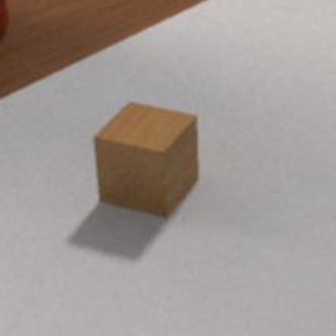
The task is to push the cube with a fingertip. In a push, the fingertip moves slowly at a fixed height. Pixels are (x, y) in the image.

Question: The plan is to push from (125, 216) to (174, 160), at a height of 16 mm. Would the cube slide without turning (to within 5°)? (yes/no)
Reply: no
